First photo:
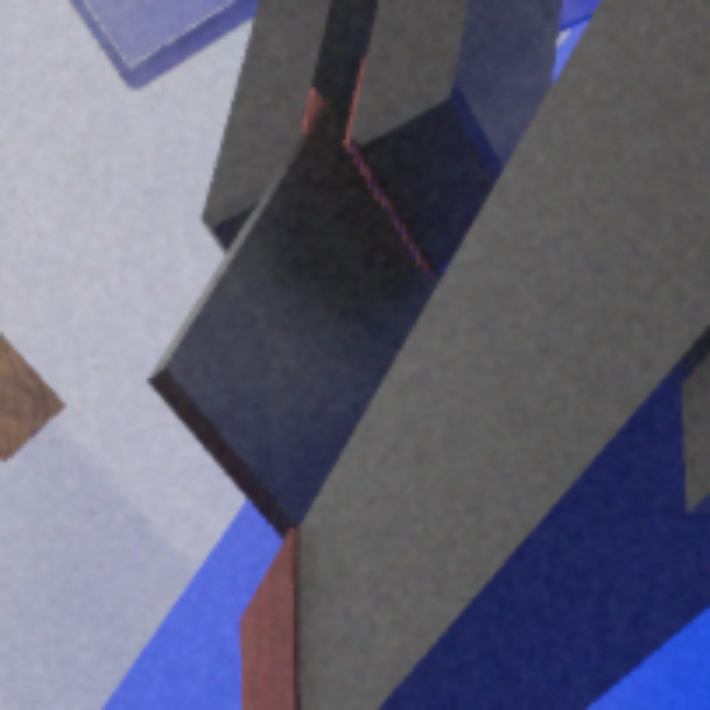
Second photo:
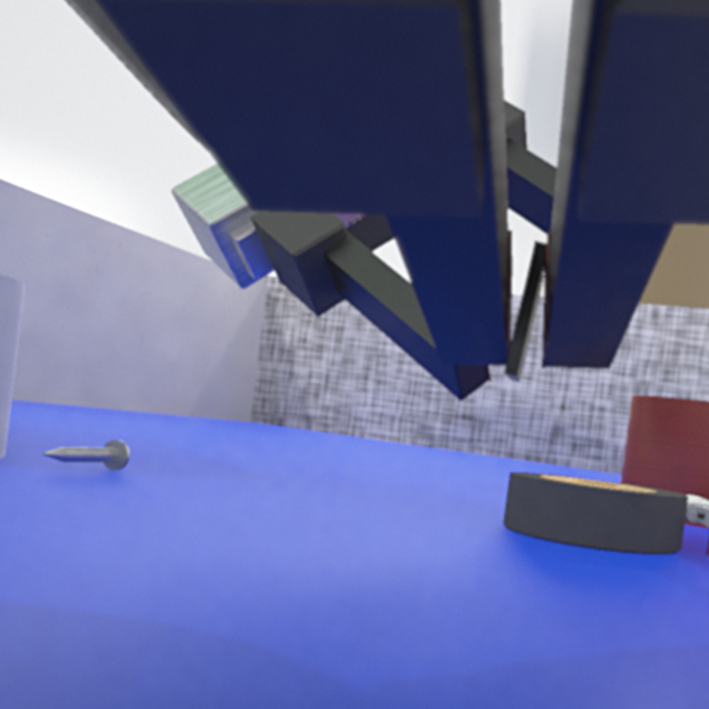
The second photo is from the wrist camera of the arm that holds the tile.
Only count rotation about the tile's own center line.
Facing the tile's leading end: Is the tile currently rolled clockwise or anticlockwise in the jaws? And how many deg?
anticlockwise, 12°
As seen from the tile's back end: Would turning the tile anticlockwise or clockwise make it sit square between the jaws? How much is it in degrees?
anticlockwise, 12°
